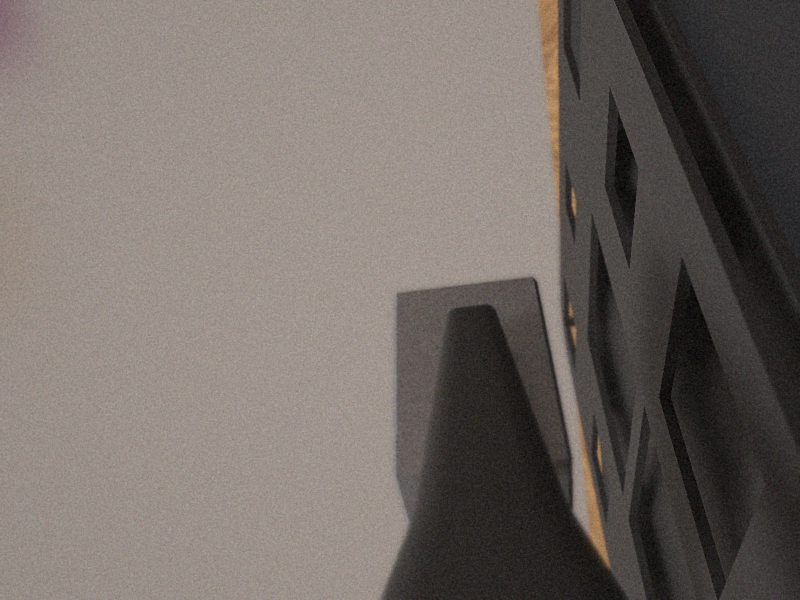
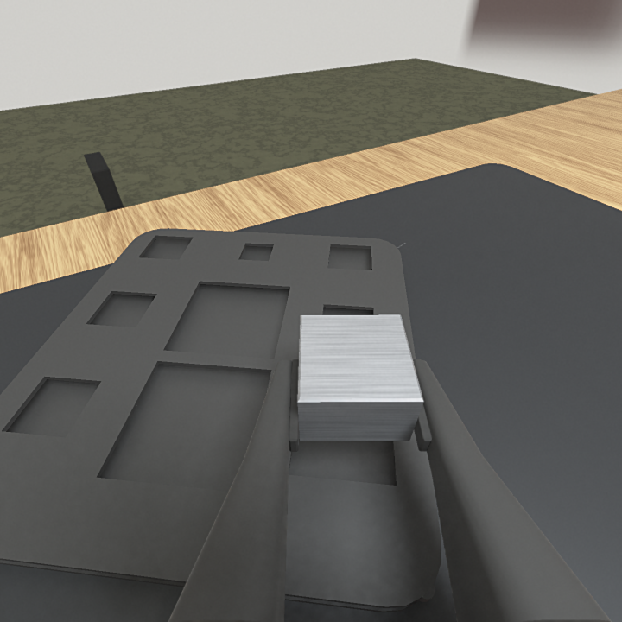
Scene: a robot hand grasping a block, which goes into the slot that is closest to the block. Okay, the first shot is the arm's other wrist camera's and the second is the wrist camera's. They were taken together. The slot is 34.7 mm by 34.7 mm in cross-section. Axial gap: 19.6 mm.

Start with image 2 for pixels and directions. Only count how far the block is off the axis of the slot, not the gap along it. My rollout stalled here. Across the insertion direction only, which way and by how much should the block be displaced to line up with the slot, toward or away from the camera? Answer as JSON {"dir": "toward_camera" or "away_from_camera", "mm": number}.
{"dir": "toward_camera", "mm": 1.5}
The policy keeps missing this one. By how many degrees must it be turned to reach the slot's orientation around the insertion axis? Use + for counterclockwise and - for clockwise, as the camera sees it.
-5.8°
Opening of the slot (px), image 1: x=700, y=431
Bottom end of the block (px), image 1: x=556, y=432
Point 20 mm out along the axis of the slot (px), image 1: x=554, y=445
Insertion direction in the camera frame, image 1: [0.99, -0.12, -0.11]
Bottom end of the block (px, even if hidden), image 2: x=350, y=395
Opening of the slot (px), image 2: x=343, y=430
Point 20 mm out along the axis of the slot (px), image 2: x=347, y=398
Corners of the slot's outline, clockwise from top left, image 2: x=300, y=386, x=390, y=393, x=396, y=485, x=288, y=474
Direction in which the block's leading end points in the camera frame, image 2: [0.01, 0.74, 0.68]
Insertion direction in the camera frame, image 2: [0.01, 0.74, 0.68]
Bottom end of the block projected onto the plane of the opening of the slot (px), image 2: x=346, y=427
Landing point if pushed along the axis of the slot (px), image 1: x=698, y=418
